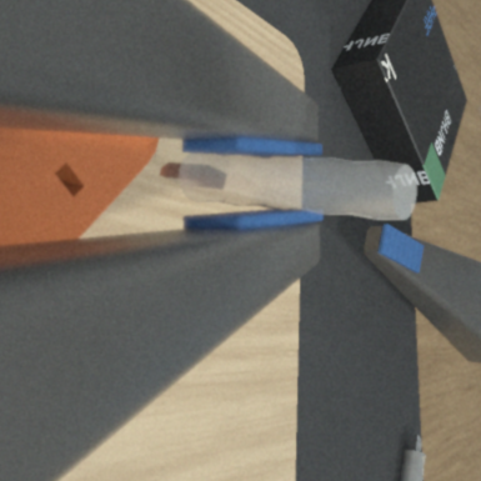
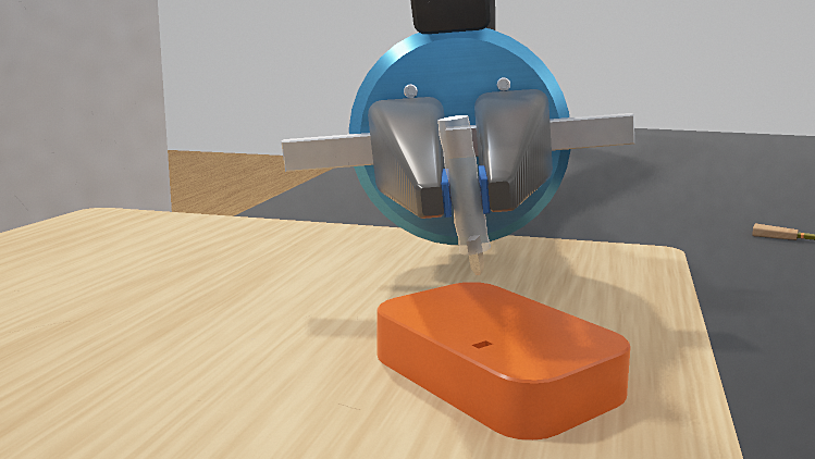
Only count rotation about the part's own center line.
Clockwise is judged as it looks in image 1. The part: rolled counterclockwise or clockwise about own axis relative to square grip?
clockwise
